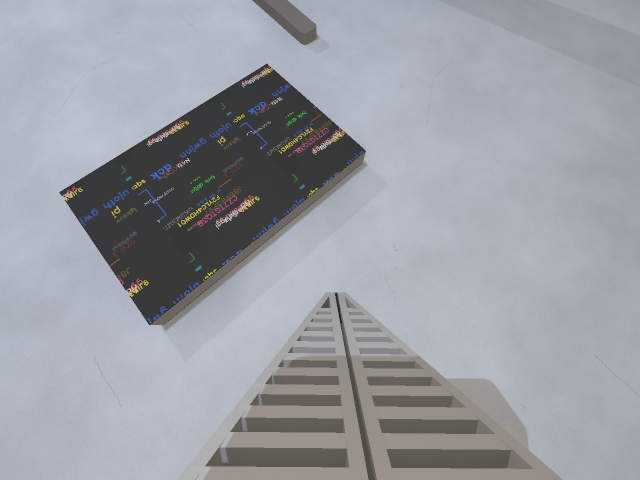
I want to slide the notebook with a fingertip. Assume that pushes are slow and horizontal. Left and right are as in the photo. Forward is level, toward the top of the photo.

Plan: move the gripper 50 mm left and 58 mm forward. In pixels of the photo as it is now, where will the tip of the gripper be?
[248, 203]

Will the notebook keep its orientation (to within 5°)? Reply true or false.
true

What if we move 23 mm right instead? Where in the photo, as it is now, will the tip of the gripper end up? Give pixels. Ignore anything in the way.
[379, 304]
